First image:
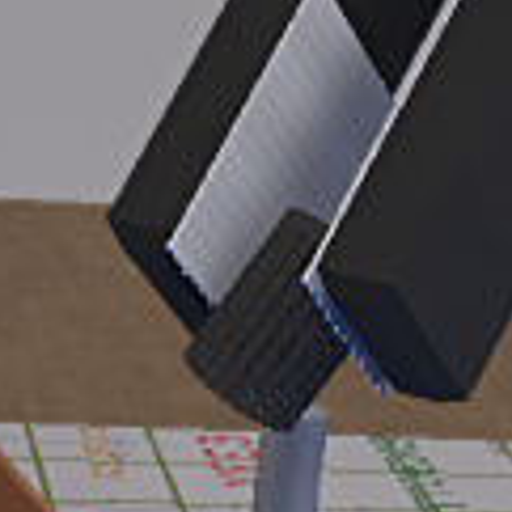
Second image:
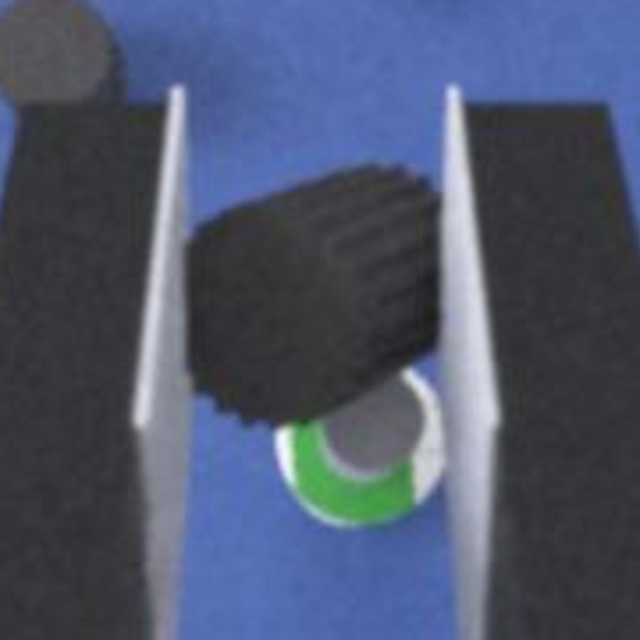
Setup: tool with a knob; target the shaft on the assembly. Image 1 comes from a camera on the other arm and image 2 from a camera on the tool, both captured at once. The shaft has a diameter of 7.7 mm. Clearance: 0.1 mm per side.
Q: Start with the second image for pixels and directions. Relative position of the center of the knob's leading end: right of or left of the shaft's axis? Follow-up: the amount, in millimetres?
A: Right, 0.7 mm
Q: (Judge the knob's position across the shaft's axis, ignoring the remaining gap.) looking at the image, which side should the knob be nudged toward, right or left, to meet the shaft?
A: left
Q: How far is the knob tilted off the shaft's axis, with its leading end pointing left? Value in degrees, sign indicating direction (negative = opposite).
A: -25
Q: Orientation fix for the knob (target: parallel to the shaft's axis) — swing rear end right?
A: Yes
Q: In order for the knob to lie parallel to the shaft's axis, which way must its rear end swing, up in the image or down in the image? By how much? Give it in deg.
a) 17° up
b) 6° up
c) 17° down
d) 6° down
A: a
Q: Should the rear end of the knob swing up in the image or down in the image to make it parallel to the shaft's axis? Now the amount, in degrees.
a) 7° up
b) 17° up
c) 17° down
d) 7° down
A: b
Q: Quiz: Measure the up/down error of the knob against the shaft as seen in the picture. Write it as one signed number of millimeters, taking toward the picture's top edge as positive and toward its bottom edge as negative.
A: +11.0 mm
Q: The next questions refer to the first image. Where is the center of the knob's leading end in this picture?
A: x=236, y=391
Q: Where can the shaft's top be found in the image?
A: x=295, y=410
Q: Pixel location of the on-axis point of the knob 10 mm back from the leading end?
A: x=290, y=320
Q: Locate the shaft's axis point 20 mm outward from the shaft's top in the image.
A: x=314, y=238
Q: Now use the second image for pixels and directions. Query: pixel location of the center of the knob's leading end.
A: x=383, y=263
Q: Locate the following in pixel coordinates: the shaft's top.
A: x=373, y=419
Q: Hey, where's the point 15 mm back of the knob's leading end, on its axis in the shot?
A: x=294, y=304
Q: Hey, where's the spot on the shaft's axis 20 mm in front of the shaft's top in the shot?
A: x=381, y=404
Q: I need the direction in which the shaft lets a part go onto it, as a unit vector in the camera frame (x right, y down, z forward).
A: [-0.02, 0.13, 0.99]
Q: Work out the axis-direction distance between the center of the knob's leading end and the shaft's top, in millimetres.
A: 3.9 mm
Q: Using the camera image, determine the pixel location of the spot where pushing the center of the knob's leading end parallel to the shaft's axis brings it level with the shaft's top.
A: x=382, y=270
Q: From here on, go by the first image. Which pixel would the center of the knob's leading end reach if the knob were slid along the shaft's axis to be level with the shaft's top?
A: x=233, y=425
